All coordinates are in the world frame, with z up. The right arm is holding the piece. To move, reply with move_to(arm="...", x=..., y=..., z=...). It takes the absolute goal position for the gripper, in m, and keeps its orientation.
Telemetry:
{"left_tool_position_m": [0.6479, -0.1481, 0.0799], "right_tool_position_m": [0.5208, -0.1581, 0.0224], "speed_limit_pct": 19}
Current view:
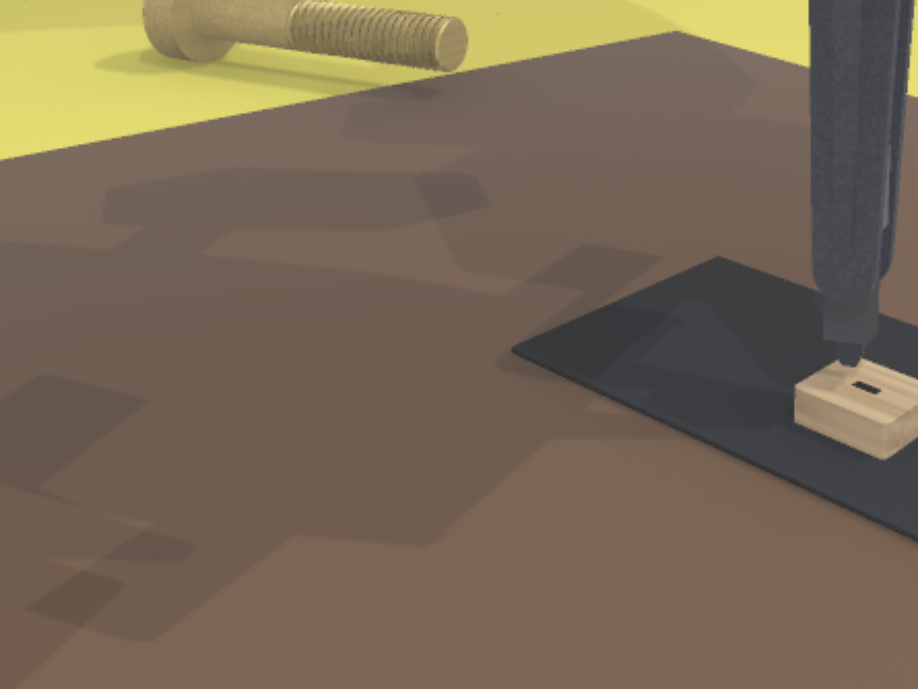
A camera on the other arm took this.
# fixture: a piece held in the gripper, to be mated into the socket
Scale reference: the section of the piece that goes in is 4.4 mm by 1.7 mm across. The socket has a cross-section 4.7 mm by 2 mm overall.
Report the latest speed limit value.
19%
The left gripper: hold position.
move_to(arm="left", x=0.6479, y=-0.1481, z=0.0799)
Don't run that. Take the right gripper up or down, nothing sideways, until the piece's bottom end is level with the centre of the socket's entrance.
move_to(arm="right", x=0.5208, y=-0.1581, z=0.0199)
